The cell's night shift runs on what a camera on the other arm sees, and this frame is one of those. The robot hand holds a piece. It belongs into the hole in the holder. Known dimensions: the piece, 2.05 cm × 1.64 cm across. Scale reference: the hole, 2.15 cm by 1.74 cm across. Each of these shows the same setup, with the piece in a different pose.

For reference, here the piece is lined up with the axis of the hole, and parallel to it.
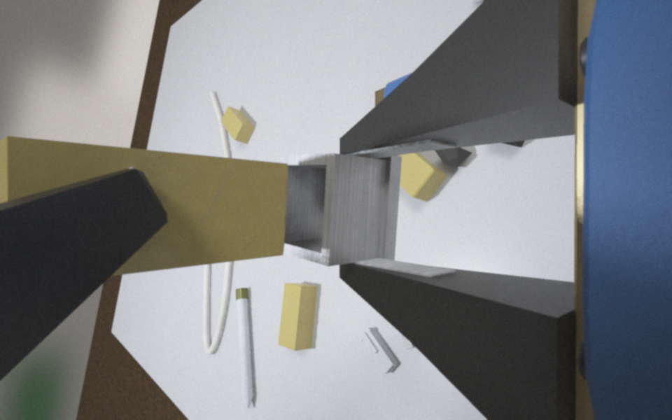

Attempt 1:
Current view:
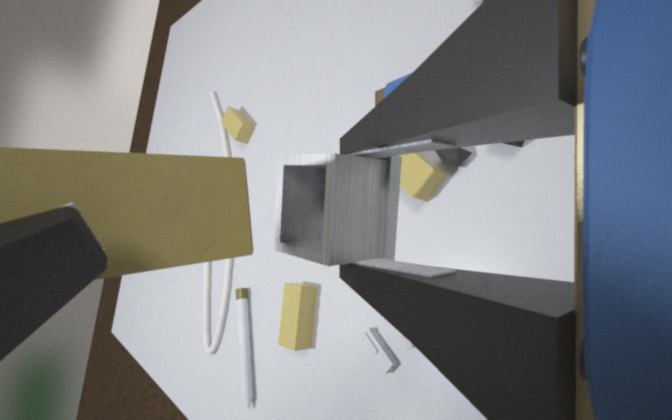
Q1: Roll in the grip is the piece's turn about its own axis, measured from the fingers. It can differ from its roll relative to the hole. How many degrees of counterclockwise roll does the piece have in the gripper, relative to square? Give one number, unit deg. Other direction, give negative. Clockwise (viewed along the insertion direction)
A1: 26
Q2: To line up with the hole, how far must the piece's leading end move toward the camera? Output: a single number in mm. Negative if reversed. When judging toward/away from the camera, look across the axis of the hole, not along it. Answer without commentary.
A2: 1.7
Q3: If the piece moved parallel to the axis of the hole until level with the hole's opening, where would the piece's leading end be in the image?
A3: (297, 208)

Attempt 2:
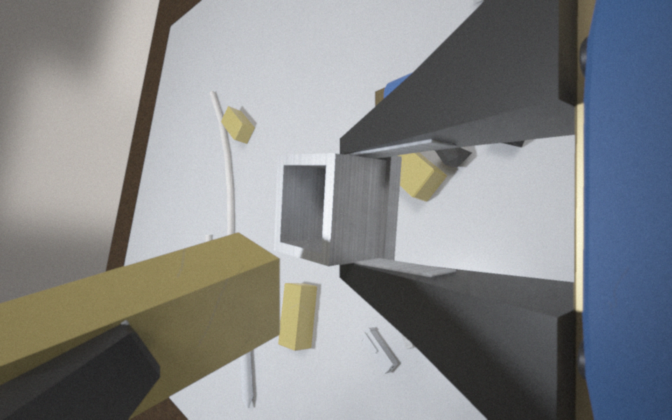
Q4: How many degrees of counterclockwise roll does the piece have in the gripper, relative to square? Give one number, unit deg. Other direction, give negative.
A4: -13
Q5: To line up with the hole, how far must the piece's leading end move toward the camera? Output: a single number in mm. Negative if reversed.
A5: 3.0
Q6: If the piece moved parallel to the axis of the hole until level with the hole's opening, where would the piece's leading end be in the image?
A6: (299, 274)

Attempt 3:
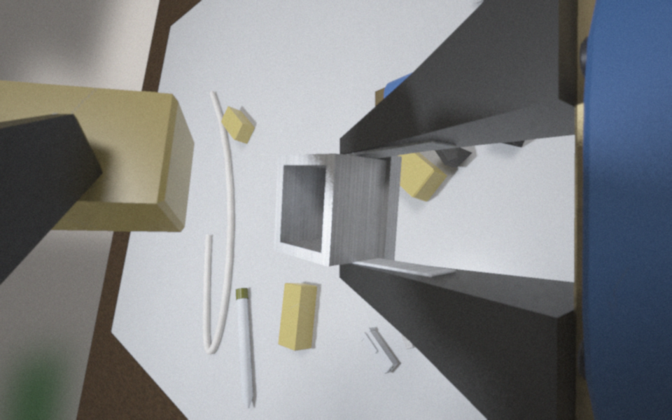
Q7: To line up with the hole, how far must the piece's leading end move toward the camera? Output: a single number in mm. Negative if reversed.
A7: -4.6
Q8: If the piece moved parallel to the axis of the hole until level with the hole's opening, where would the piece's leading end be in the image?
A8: (313, 176)

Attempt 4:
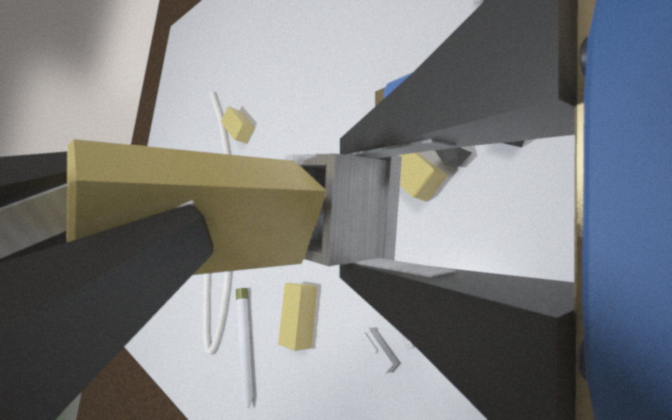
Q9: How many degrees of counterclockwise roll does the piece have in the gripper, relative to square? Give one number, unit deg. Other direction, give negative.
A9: 1
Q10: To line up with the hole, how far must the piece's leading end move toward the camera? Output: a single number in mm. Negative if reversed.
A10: -1.8
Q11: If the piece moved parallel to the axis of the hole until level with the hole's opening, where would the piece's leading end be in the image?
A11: (305, 211)

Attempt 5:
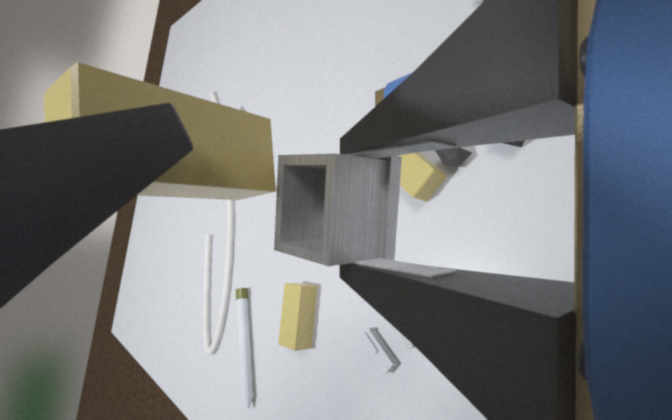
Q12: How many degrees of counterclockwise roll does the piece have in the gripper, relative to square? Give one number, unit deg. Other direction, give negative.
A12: 13
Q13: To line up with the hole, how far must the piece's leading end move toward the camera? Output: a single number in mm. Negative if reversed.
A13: 18.8
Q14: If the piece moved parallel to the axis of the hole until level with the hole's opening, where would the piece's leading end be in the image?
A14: (262, 162)
